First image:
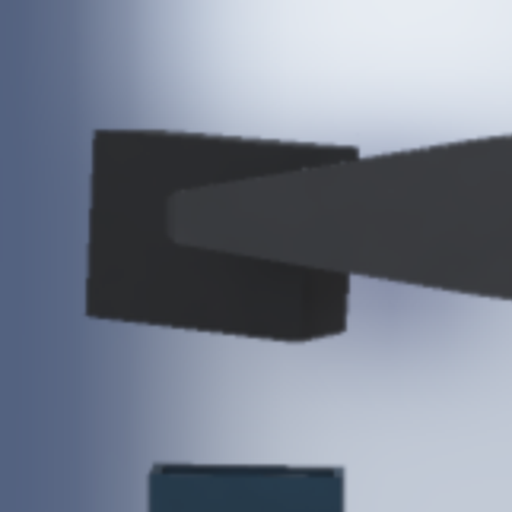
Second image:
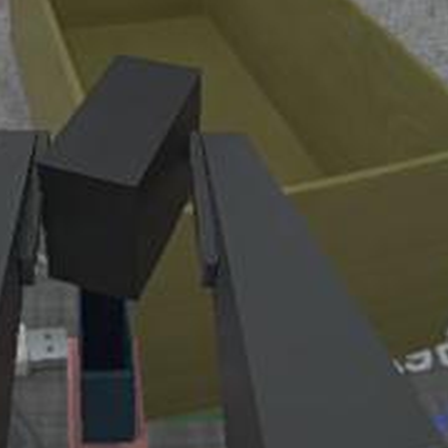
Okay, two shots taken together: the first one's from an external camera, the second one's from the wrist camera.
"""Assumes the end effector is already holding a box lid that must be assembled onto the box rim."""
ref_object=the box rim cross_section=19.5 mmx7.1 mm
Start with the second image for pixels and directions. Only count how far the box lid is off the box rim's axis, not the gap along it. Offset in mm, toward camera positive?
-4 mm
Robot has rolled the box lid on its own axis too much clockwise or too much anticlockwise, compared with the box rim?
clockwise
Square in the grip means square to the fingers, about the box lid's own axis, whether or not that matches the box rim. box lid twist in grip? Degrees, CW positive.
+21.0°
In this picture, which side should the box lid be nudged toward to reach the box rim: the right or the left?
It should be nudged toward the left.
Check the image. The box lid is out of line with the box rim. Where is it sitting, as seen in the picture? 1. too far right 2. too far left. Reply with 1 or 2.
1
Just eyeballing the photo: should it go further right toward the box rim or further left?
It should go further left.
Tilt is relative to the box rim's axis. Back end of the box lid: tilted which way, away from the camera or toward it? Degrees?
Toward the camera, 3.0°
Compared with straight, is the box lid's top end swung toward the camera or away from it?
The top end is swung toward the camera.
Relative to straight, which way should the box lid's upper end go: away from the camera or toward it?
Its upper end should go away from the camera.
